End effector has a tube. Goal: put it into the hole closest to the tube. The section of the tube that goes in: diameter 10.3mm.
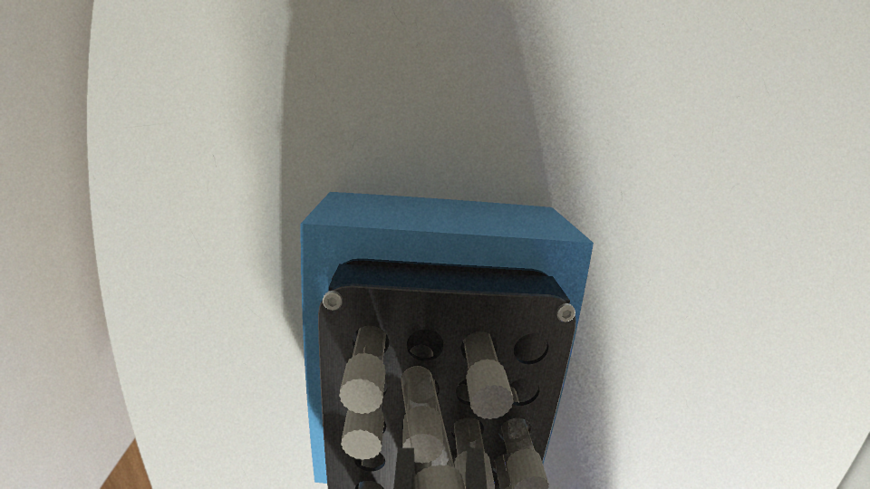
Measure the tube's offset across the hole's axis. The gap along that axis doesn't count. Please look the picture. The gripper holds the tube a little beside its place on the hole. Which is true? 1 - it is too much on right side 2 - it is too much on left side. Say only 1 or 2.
2

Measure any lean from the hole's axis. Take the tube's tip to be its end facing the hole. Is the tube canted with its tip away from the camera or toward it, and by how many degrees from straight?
Tip toward the camera, 4°

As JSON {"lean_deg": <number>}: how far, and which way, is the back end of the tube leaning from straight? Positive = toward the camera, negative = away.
{"lean_deg": -4}

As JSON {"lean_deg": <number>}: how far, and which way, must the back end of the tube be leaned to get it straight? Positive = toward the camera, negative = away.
{"lean_deg": 4}

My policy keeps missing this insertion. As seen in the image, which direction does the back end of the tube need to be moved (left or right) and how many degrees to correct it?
Left, 7 degrees

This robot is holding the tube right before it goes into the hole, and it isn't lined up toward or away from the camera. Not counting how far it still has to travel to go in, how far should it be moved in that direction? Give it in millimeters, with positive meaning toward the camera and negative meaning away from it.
+3.3 mm

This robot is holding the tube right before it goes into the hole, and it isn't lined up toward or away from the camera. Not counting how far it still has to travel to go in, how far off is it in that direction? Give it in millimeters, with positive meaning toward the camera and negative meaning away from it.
-3.3 mm

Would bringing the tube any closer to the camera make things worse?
No
